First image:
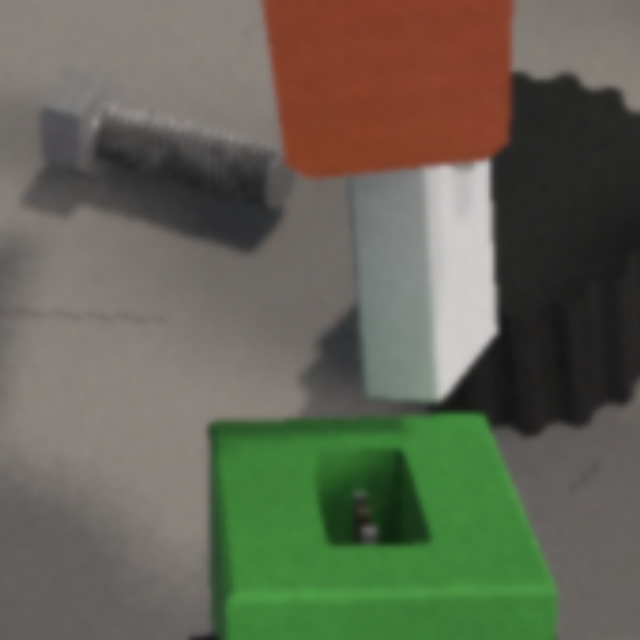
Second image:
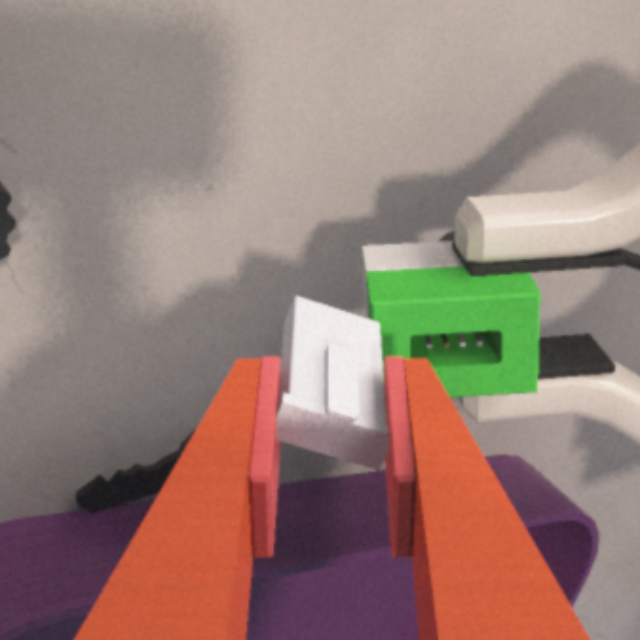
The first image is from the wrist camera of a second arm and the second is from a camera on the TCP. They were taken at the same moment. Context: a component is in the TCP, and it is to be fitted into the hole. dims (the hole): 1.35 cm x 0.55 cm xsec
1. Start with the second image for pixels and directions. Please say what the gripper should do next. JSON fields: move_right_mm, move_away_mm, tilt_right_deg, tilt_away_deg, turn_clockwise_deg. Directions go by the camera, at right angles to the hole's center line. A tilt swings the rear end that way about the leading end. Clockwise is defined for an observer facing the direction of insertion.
{"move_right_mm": 17.0, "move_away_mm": 8.2, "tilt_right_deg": 2, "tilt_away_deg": -5, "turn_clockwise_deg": -23}
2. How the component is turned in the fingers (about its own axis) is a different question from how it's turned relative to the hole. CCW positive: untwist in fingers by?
+21°
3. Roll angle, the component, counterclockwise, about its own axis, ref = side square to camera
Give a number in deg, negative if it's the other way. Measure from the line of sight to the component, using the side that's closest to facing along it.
-21
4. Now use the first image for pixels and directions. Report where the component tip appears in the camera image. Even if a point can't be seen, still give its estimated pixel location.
(432, 367)
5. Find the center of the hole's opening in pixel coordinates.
(367, 494)
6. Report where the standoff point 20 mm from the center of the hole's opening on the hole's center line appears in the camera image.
(376, 125)
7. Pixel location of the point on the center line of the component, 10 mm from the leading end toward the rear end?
(422, 206)
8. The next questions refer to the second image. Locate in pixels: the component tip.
(332, 322)
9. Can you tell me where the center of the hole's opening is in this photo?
(456, 349)
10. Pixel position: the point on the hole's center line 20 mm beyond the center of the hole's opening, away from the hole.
(476, 418)
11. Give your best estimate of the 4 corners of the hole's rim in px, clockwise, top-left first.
(409, 335), (502, 330), (501, 363), (410, 368)
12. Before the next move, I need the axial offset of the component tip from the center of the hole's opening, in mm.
0.8 mm
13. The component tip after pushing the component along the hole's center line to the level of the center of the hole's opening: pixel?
(331, 320)
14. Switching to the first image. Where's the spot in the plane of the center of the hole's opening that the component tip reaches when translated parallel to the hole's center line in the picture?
(431, 379)
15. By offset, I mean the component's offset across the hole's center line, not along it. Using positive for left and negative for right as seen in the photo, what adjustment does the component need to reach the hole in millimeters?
+3.5 mm
